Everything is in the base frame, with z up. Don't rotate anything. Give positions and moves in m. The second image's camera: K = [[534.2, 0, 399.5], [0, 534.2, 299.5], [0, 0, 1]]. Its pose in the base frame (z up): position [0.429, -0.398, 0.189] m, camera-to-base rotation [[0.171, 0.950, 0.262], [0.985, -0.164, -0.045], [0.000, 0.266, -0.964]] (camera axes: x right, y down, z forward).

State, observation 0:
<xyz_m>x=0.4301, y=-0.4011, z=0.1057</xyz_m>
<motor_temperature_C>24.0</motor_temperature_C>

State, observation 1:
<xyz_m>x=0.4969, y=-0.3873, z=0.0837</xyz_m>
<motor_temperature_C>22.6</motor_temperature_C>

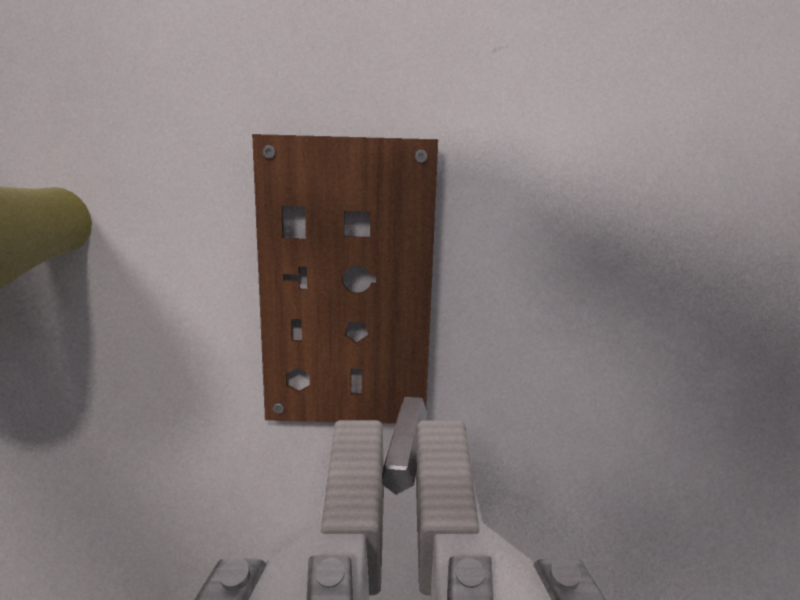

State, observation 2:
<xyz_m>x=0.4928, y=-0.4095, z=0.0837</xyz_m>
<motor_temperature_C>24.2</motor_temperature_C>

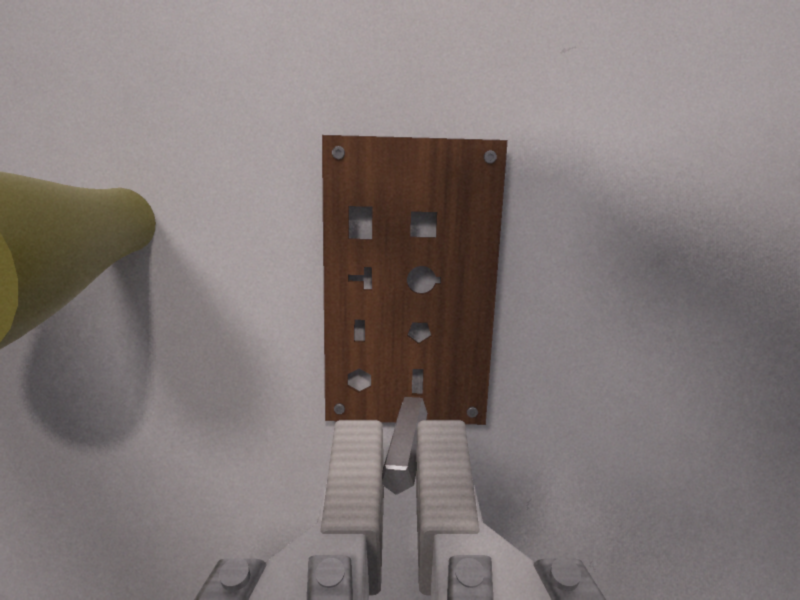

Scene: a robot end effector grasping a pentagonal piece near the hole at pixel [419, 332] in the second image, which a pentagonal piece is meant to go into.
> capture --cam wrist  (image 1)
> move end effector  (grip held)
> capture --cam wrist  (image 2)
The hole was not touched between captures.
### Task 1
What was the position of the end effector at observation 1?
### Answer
x=0.4969, y=-0.3873, z=0.0837

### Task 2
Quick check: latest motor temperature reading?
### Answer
24.2 C
